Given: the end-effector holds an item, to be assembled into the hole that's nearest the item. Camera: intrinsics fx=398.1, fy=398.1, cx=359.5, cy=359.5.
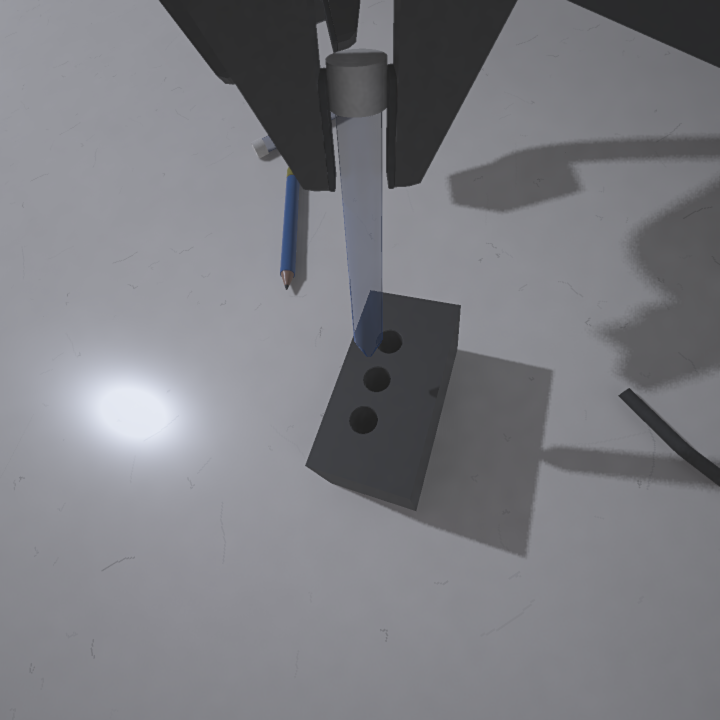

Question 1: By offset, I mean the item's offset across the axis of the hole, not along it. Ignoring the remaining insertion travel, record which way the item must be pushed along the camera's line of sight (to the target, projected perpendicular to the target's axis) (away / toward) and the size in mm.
Toward, 0.8 mm
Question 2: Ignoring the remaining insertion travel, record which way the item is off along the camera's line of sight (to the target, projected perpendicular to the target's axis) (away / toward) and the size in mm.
Away, 0.8 mm
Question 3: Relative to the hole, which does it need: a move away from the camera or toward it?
toward
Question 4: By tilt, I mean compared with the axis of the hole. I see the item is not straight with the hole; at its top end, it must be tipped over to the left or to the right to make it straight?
It must be tipped to the left.
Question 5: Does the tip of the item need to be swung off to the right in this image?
Yes.
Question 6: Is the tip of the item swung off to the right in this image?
No.
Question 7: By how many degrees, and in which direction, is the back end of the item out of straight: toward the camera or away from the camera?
10°, away from the camera
